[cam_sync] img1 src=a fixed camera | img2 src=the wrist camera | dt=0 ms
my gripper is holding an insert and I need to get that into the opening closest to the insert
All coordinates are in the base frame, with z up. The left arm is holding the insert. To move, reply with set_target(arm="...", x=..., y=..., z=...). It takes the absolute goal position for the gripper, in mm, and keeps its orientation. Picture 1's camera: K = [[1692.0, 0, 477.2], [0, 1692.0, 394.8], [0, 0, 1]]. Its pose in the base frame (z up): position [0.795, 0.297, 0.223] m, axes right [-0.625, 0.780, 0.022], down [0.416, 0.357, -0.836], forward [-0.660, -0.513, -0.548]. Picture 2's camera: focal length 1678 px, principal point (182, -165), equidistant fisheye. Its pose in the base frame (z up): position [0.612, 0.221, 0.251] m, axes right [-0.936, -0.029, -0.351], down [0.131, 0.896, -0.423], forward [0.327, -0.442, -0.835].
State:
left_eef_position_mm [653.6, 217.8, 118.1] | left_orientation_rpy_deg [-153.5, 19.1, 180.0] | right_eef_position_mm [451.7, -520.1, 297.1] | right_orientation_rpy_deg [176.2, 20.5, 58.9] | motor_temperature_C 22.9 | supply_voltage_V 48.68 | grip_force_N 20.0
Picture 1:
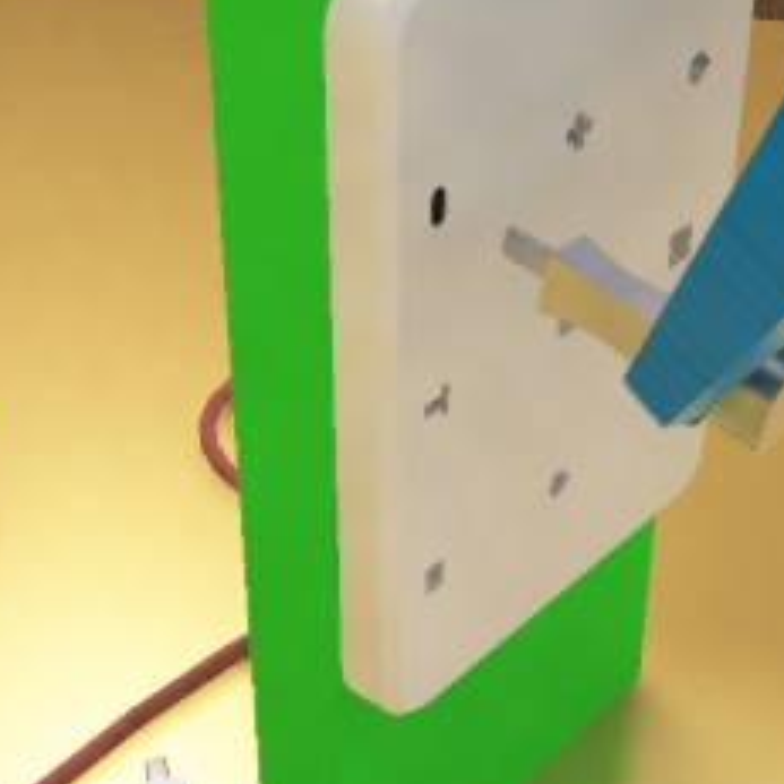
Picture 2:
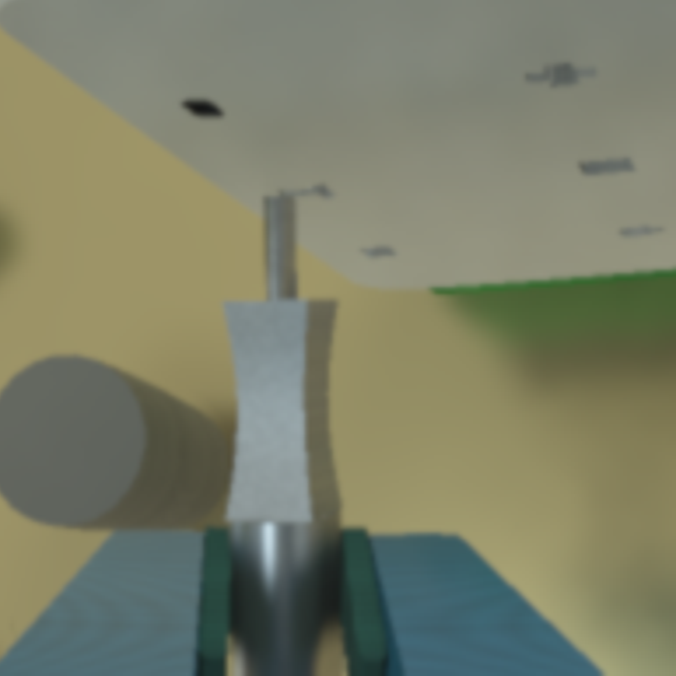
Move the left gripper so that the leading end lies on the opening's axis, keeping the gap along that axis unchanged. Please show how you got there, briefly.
Now at [653.6, 217.8, 118.1]
Move by [5.1, 0.0, 4.1]
x: 653.6 + 5.1 = 658.7
y: 217.8 + 0.0 = 217.8
z: 118.1 + 4.1 = 122.2
Final answer: set_target(arm="left", x=658.7, y=217.8, z=122.2)

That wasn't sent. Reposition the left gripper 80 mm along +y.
set_target(arm="left", x=653.6, y=297.8, z=118.1)
